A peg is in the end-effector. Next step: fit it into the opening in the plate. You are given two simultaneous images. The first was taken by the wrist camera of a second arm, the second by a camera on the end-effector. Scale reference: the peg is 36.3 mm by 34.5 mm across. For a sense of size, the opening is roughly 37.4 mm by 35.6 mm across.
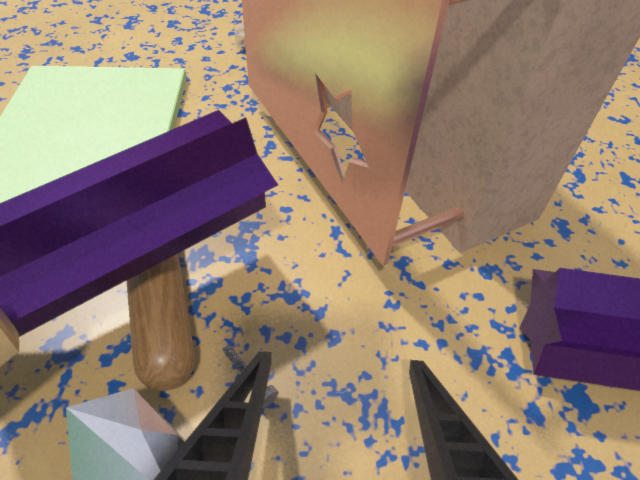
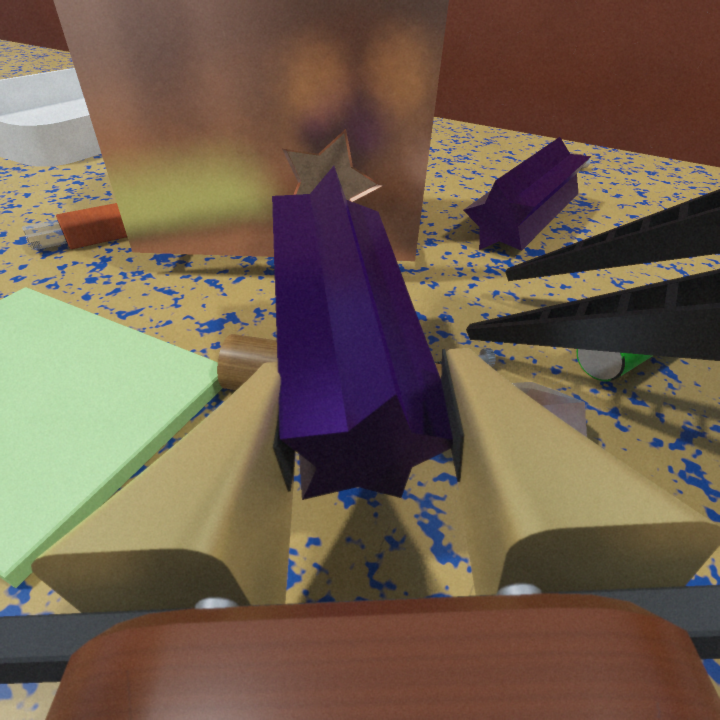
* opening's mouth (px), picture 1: (336,130)
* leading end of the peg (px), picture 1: (247,157)
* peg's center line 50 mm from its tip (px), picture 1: (102,226)
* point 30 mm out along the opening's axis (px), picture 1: (258,154)
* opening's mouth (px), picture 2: (328,183)
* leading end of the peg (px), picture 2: (323,220)
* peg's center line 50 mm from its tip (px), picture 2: (341,310)
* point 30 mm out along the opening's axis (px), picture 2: (324,215)
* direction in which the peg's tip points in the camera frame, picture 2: [-0.15, -0.69, 0.70]
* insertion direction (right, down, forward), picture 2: [-0.01, -0.66, 0.75]
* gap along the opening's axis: 34 mm
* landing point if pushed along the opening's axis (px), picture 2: (328,183)
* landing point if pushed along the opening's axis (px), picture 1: (336,130)
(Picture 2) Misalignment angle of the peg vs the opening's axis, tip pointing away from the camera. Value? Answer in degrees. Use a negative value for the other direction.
-2
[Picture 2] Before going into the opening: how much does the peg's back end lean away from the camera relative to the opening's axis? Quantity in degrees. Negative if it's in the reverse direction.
+2
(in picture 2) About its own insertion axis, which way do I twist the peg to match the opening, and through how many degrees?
Clockwise, through 7 degrees.
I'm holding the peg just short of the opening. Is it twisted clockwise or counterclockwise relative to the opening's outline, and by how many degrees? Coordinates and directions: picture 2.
Counterclockwise, 7 degrees.
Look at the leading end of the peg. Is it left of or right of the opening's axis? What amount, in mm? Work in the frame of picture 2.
0 mm
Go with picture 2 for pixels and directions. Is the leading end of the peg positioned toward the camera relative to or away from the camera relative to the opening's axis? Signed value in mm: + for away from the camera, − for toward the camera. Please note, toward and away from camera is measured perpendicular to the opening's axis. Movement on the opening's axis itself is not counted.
0
